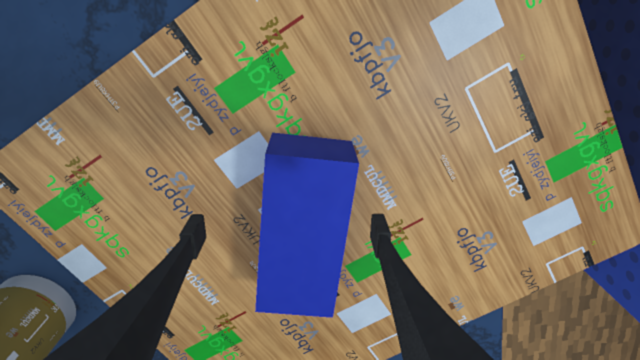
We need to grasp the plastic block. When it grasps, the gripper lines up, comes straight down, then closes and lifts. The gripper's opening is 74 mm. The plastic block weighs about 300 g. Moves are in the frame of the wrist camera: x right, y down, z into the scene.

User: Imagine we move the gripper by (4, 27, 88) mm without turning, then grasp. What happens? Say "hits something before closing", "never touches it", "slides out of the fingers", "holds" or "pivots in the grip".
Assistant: never touches it

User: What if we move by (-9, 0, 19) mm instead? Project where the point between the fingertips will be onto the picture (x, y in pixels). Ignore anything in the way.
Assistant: (273, 221)

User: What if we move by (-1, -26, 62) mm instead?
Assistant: (295, 170)

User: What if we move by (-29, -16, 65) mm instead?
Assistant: (250, 186)

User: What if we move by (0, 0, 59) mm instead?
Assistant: (296, 214)

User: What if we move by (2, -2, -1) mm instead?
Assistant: (293, 222)

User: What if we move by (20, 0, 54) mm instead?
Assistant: (329, 214)

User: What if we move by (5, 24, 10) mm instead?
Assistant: (300, 273)
